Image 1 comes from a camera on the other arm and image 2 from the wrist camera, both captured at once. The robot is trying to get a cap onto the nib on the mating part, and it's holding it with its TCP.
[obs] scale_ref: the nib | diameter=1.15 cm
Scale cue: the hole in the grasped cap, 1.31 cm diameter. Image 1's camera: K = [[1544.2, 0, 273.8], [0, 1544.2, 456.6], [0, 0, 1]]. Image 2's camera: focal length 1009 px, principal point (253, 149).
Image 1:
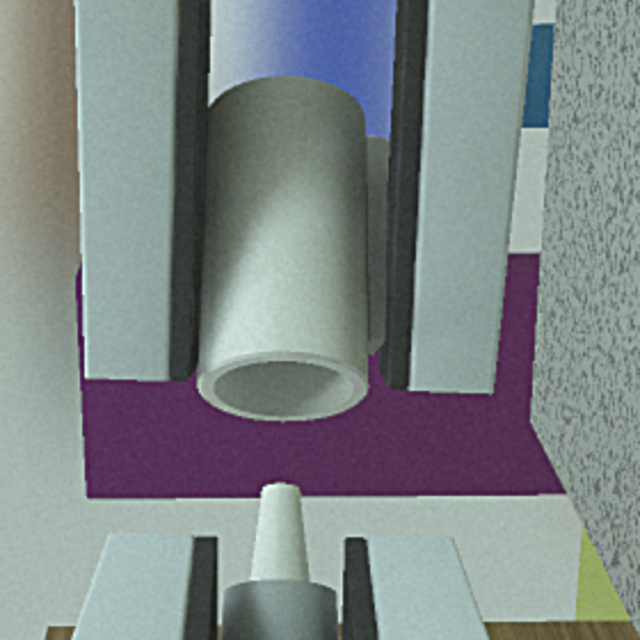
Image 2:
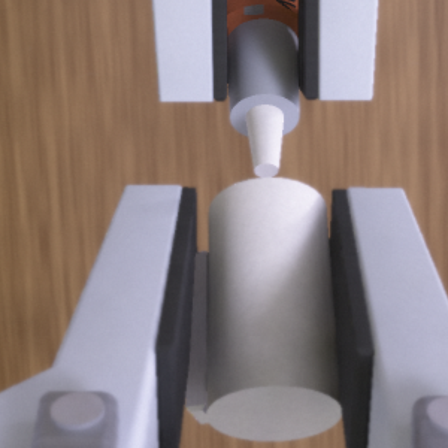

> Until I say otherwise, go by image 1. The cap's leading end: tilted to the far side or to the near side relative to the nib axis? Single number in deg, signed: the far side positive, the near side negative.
-1
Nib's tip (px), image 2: (266, 170)

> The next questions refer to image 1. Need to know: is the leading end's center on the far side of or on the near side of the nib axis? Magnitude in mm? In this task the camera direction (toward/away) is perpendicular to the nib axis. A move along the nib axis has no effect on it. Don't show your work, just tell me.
Near side, 2.7 mm

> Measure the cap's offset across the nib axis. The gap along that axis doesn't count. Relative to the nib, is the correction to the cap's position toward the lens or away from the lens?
Away from the lens
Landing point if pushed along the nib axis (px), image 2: (266, 159)
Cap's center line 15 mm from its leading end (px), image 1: (284, 247)
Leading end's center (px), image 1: (283, 390)
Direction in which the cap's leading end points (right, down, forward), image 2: [-0.02, -0.79, 0.61]
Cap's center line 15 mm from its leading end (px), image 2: (270, 308)
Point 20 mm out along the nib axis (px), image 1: (283, 296)
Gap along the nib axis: 8.9 mm
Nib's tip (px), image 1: (281, 489)
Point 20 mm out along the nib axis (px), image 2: (270, 291)
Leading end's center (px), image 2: (267, 210)
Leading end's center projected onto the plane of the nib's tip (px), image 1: (282, 480)

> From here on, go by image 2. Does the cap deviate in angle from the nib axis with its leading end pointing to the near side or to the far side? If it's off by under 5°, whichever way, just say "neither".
neither
